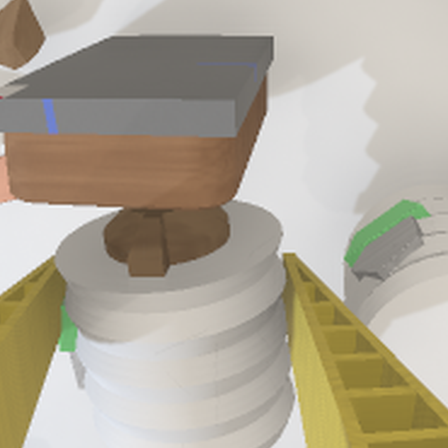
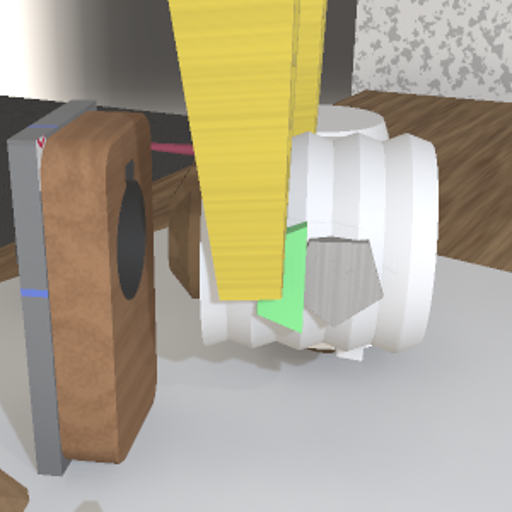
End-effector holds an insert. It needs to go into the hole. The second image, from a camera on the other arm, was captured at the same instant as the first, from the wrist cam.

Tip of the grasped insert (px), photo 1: (162, 200)
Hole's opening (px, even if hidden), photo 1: (141, 162)
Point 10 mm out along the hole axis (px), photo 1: (143, 200)
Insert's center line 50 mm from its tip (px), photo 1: (187, 368)
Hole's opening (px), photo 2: (132, 240)
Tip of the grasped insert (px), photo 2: (171, 239)
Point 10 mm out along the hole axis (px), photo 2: (168, 242)
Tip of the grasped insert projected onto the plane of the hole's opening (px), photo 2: (136, 237)
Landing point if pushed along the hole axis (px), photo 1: (160, 162)

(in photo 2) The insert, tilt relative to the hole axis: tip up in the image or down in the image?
Down

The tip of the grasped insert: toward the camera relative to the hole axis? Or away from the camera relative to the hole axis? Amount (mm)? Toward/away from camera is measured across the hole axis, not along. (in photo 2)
Away, 4.5 mm

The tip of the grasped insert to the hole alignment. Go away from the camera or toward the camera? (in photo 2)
Toward

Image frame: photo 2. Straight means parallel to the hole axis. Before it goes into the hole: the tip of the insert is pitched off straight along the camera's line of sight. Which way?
Toward the lens

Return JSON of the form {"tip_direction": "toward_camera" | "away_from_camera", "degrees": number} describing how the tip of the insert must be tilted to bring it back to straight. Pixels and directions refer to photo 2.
{"tip_direction": "away_from_camera", "degrees": 5}

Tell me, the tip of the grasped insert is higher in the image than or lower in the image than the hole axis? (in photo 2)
Higher

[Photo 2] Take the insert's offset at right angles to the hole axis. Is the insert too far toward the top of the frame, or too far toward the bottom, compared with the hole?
Too far toward the top

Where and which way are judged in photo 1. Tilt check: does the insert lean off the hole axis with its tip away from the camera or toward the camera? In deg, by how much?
Away, 1 degree

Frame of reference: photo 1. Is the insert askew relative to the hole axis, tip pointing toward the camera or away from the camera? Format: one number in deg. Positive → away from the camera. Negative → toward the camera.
1
